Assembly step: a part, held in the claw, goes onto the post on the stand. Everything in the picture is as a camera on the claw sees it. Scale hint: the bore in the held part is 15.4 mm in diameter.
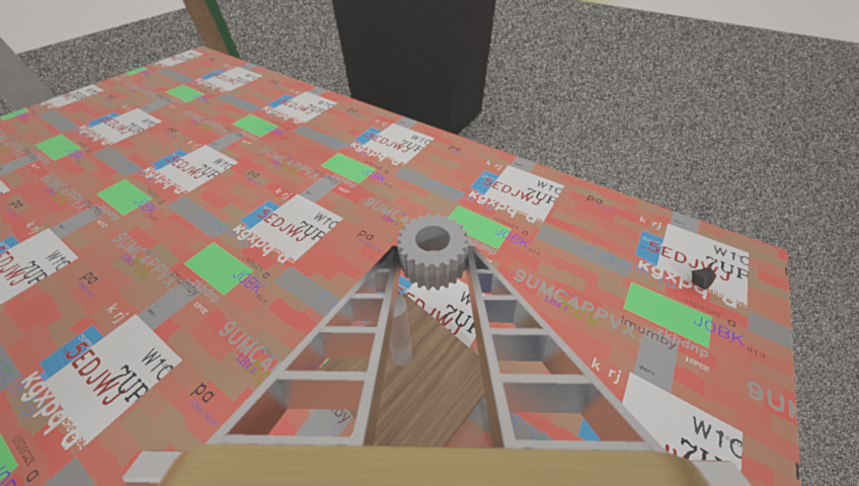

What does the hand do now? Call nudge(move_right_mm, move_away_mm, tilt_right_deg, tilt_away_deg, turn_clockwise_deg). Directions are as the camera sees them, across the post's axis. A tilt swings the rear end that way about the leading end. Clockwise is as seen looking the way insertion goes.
nudge(-20.4, -17.8, 2, -2, 0)
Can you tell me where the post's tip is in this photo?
(392, 304)
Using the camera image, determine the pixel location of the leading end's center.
(433, 262)
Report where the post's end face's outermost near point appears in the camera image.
(393, 317)
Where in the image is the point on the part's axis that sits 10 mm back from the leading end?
(433, 249)
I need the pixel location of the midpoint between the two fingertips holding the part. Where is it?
(433, 254)
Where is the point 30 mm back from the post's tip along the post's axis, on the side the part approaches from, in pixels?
(385, 266)
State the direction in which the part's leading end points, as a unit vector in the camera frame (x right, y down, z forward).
[0.04, 0.65, 0.76]
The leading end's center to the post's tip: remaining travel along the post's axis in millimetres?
5.1 mm
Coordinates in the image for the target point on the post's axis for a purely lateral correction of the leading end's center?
(391, 299)
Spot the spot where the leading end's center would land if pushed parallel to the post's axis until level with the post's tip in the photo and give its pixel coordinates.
(433, 268)
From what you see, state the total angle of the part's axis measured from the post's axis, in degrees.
2.2
